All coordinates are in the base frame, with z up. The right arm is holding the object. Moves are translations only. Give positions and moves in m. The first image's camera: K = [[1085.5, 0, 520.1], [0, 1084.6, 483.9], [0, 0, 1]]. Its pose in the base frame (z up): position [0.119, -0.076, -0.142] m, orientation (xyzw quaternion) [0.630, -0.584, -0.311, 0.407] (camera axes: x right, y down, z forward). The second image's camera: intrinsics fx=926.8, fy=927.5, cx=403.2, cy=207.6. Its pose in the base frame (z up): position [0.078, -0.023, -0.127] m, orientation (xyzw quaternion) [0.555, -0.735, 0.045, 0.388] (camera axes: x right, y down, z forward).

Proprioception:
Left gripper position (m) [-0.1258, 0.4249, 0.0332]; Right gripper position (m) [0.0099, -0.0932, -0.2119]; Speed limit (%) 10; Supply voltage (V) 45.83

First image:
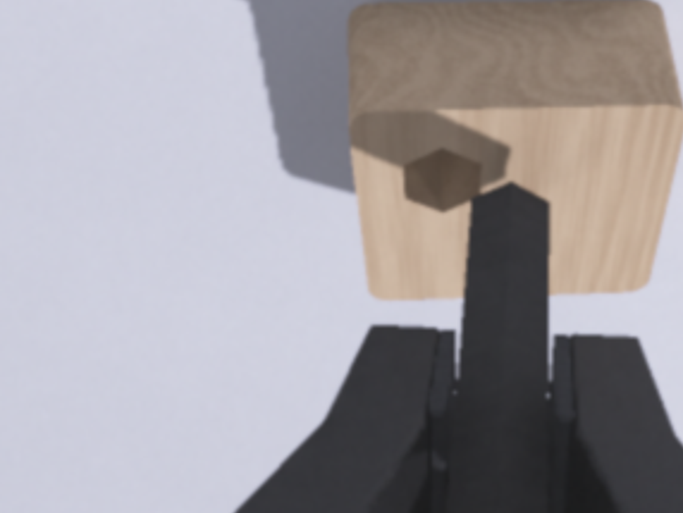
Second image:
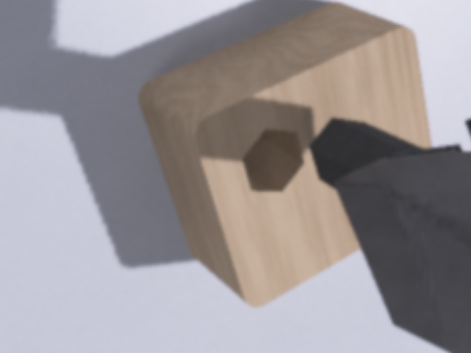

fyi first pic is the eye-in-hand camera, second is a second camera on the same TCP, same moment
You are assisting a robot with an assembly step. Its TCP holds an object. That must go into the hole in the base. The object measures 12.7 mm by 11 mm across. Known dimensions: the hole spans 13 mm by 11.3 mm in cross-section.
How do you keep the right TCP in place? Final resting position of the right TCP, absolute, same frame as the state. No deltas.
[0.0099, -0.0932, -0.2119]
